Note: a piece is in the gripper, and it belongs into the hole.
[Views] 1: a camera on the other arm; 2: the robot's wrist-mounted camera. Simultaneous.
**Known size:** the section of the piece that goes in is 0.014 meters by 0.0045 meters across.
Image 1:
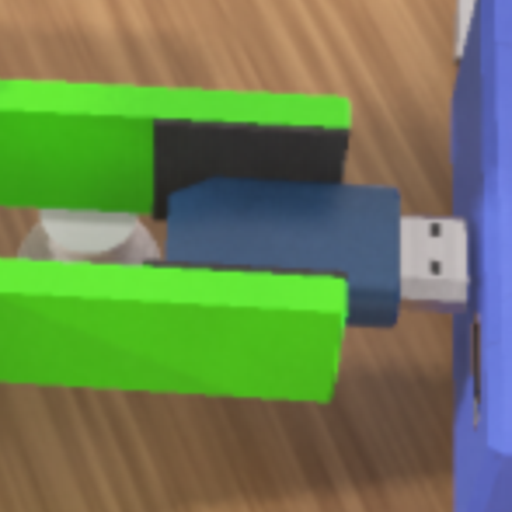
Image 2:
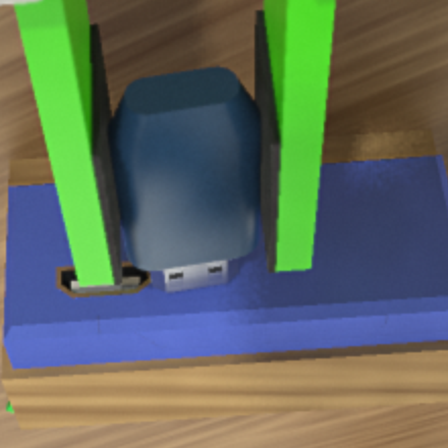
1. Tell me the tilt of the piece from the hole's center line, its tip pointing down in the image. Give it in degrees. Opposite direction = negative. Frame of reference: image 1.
-1
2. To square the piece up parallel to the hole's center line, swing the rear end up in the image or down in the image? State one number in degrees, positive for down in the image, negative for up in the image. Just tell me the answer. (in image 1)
-1
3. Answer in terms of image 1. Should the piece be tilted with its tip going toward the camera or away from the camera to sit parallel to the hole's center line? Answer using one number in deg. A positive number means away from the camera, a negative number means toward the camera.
+1
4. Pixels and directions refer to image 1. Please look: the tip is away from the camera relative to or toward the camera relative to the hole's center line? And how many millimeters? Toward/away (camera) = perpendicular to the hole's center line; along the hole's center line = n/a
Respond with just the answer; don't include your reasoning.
5.7 mm away
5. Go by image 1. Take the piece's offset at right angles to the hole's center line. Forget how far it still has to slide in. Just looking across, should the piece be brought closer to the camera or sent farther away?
closer
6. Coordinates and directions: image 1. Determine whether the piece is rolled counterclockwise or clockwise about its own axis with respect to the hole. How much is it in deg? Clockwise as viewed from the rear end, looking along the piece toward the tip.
6 degrees counterclockwise
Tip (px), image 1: (466, 260)
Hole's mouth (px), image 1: (476, 367)
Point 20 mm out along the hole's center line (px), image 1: (320, 355)
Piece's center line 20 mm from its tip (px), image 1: (313, 252)
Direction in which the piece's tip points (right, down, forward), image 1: [1.00, 0.05, -0.08]
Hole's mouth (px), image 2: (104, 279)
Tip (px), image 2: (194, 278)
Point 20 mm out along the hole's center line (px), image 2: (89, 198)
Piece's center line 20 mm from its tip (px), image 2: (188, 193)
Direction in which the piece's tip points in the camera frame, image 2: [0.07, 0.48, 0.87]
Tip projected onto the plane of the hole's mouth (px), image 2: (195, 283)
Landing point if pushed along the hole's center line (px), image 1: (477, 261)
